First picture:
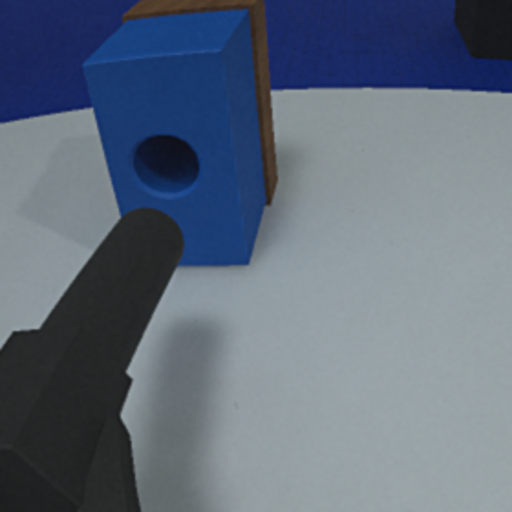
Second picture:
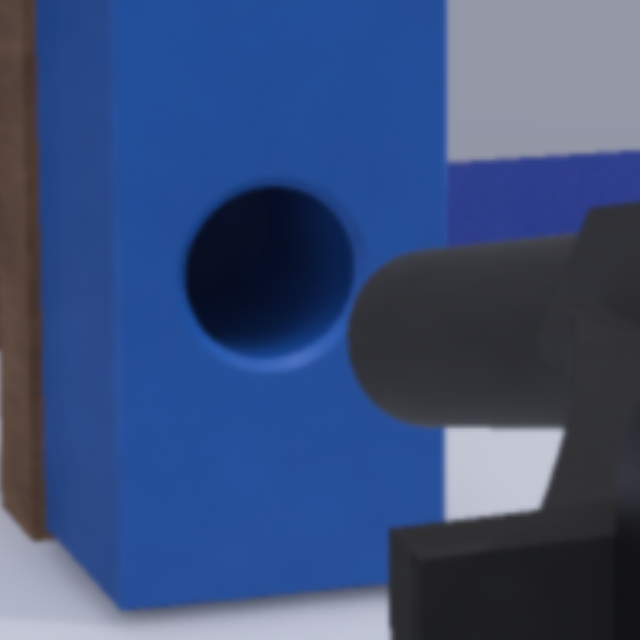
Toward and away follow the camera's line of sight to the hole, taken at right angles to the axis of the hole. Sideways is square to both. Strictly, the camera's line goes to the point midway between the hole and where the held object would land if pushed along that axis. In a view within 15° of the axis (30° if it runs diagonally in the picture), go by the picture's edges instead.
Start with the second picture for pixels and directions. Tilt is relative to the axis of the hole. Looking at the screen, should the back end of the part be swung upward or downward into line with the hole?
downward

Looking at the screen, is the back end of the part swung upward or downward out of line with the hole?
upward

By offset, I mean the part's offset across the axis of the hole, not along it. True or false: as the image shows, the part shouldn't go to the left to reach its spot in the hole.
False

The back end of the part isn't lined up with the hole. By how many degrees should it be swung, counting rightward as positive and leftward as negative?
-3°
